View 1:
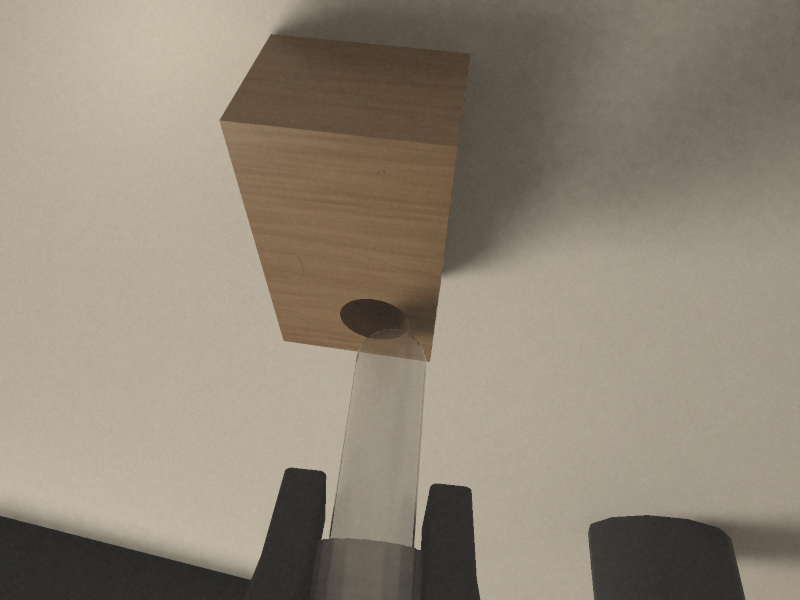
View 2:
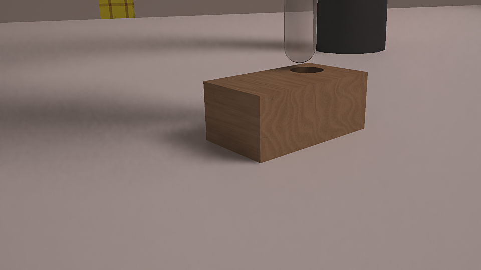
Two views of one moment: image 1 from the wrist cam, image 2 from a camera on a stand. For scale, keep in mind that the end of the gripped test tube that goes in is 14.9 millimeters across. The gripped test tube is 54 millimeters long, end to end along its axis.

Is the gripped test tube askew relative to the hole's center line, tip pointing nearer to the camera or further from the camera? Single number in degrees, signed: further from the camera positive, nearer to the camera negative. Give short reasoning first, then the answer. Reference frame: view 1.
If it were straight, the gripped test tube would be seen about 58° from end-on
It's seen about 61° from end-on
Its tail end leans 61 - 58 = 3° further from the camera, so its tip points nearer to the camera
So: -3
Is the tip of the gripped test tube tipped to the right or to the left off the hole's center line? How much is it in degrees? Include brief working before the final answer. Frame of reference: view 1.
Tip at (394, 333)
30 mm back along its center line: (378, 475)
If it were straight, that would be at (368, 470)
The difference has a component of 11.8 px to the right
At about 5.42 px/mm, that's 11.8 / 5.42 = 2.2 mm
Its tail end leans asin(2.2 / 30) = 4° that way, so its tip points to the left
So: Left, 4°
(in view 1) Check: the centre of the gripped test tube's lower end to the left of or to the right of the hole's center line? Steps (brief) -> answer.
Tip at (394, 333), hole at (374, 320)
Gap along the axis ≈ 2.7 mm
Pushed straight in, it lands at (396, 323)
Its miss has a component of 21.7 px to the right
Scale that way ≈ 4.55 px/mm
Offset = 21.7 / 4.55 = 4.8 mm
So: Right
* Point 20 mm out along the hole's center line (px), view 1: (356, 403)
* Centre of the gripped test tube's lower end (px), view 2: (299, 63)
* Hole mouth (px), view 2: (306, 70)
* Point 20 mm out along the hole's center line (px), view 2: (307, 25)
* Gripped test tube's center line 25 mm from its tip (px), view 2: (300, 7)
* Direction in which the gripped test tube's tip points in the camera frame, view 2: [0.01, 0.97, 0.23]
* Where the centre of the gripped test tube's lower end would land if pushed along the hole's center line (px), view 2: (299, 68)
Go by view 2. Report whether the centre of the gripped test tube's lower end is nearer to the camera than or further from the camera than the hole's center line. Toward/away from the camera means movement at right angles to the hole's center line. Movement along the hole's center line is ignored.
Further
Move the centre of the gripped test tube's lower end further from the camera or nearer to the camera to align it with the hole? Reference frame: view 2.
Nearer
